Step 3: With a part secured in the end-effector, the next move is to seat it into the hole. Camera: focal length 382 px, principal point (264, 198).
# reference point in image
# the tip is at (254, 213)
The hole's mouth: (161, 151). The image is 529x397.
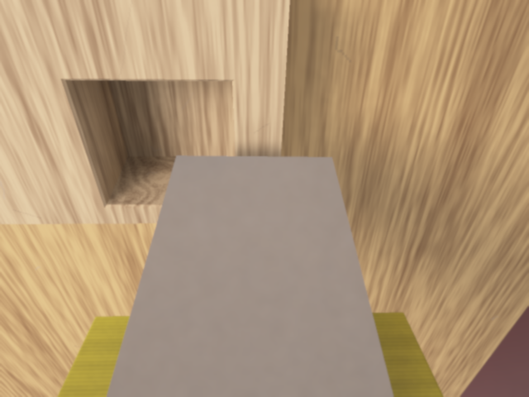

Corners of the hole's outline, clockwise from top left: (64, 81), (232, 82), (236, 205), (106, 206)
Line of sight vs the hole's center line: 36 degrees
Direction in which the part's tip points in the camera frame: [-0.01, -0.65, 0.76]
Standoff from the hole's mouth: 8.9 mm
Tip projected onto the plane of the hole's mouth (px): (254, 189)
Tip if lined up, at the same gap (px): (154, 175)
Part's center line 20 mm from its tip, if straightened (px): (255, 284)
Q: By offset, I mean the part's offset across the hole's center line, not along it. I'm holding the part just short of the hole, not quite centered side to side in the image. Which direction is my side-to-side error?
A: Rightward.
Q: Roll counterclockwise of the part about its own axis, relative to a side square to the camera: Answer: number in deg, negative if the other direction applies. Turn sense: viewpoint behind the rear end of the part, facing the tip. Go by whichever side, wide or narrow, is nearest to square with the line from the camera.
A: 0
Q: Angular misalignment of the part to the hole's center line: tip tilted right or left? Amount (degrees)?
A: 1 degree right
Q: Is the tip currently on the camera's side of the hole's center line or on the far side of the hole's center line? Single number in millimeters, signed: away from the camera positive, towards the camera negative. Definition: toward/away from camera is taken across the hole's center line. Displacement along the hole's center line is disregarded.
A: 7.2
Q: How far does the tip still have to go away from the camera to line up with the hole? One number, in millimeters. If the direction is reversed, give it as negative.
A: -7.2
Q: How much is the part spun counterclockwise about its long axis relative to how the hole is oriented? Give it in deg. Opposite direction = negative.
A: 0
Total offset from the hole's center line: 23.8 mm
